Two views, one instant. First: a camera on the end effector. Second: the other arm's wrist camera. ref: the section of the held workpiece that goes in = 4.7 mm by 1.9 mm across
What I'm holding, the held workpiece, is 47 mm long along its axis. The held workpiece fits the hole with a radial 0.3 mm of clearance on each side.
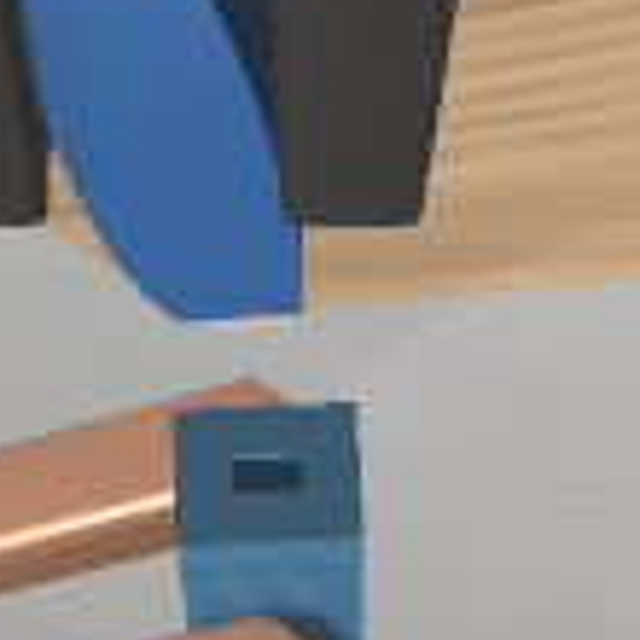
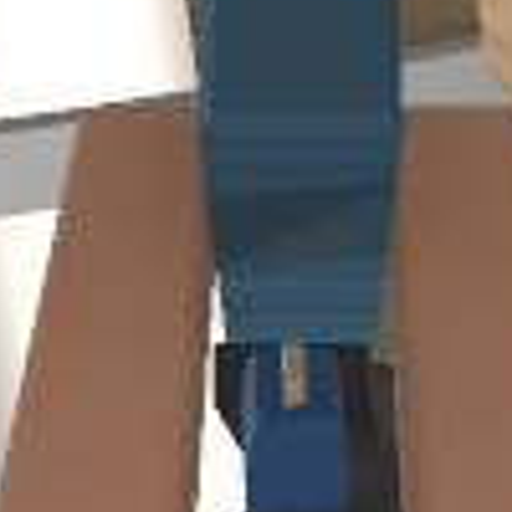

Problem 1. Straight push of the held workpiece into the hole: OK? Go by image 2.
Not yet. Tilt the held workpiece's tail end 8.2° away from the camera, pivoting on its tip. Roll it 2.9° counterclockwise, as seen from its tail end. Move the held workpiece 1 mm right. Then push it straight in.
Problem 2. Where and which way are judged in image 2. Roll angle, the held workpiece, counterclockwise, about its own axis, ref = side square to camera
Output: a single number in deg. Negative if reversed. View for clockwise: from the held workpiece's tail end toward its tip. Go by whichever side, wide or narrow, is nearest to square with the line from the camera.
-2.3
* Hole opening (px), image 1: [267, 473]
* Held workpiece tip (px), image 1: [256, 315]
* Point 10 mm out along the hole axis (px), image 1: [263, 411]
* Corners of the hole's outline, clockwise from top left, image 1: [230, 459], [302, 455], [304, 488], [231, 491]
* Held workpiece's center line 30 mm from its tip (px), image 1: [162, 55]
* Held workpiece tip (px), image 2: [293, 356]
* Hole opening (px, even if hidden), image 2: [300, 261]
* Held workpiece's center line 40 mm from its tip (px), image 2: [295, 502]
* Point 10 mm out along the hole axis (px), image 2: [300, 304]
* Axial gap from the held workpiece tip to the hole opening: 25 mm
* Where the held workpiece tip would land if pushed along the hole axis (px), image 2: [292, 260]
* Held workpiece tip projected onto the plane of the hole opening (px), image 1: [268, 481]
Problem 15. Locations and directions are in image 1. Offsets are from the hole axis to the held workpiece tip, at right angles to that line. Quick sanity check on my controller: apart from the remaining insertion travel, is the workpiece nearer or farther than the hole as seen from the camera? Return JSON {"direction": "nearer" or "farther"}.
{"direction": "nearer"}
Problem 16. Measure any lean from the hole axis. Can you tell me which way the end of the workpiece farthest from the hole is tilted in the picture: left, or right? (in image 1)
Left
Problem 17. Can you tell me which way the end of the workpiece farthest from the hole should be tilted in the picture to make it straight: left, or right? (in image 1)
Right
